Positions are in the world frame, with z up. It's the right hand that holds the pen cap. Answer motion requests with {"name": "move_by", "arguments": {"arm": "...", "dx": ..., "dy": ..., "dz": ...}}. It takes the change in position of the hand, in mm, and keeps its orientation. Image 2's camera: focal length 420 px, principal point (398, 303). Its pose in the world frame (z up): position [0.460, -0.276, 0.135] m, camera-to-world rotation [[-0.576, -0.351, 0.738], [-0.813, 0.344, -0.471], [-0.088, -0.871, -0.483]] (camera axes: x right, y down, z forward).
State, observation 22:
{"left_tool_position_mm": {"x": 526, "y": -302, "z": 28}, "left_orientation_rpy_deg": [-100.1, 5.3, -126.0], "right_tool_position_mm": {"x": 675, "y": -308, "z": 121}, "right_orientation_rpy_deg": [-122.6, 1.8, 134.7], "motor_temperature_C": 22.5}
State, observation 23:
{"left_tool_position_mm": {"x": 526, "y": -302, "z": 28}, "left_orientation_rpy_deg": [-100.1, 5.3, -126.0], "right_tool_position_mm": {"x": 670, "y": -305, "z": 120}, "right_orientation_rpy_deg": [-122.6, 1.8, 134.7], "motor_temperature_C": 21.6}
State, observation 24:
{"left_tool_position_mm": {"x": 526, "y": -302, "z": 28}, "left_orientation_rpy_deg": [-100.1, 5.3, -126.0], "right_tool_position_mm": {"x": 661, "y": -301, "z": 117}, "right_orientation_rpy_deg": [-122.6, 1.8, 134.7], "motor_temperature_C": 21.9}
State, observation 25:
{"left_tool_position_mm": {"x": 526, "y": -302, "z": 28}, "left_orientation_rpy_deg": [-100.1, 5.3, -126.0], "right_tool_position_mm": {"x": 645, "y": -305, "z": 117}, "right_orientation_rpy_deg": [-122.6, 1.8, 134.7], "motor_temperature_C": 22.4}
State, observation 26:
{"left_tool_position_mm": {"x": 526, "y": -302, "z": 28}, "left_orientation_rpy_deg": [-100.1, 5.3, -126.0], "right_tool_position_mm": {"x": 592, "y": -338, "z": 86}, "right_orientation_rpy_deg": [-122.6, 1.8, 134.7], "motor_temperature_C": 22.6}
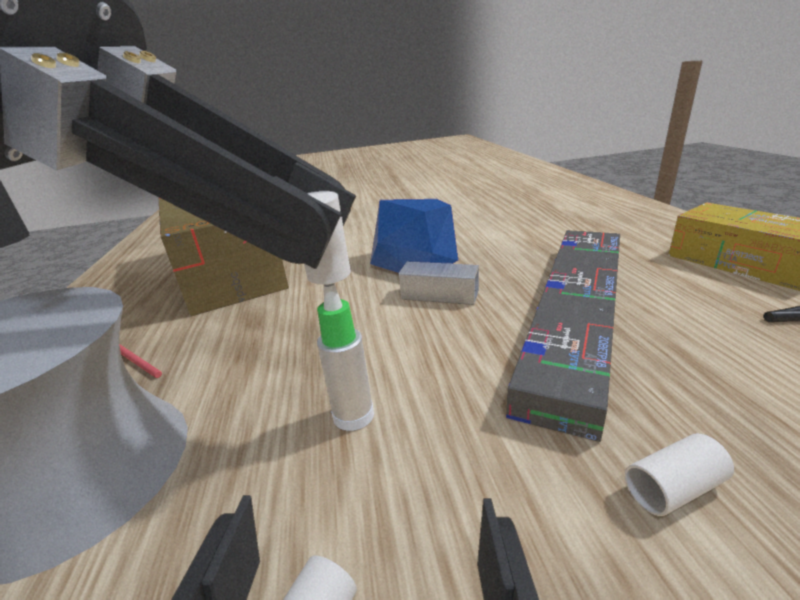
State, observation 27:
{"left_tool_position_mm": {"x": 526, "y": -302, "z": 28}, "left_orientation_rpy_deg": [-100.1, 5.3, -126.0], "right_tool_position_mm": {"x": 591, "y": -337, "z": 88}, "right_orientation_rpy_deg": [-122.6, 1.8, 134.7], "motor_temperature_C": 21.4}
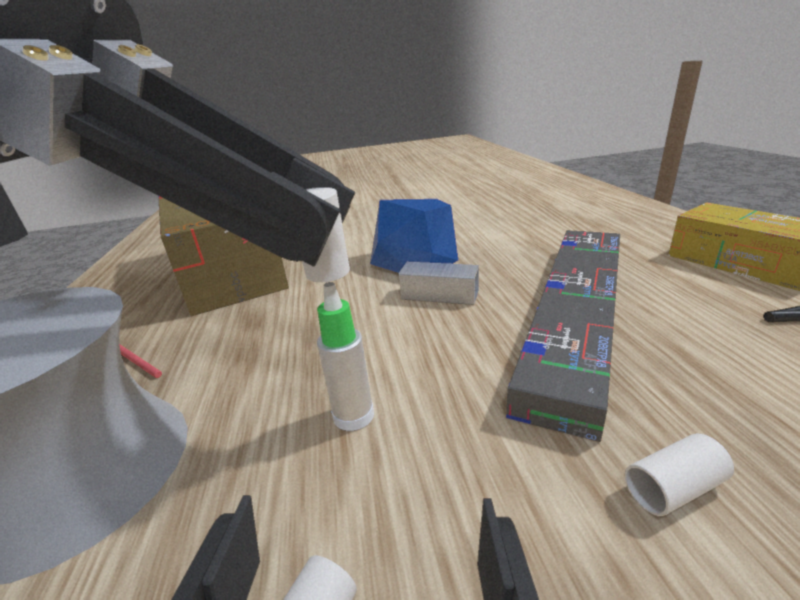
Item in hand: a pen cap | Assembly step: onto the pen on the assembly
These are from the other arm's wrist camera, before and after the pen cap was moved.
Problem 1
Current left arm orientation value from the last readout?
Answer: [-100.1, 5.3, -126.0]

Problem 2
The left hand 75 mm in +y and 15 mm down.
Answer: {"name": "move_by", "arguments": {"arm": "left", "dx": 0, "dy": 75, "dz": -15}}
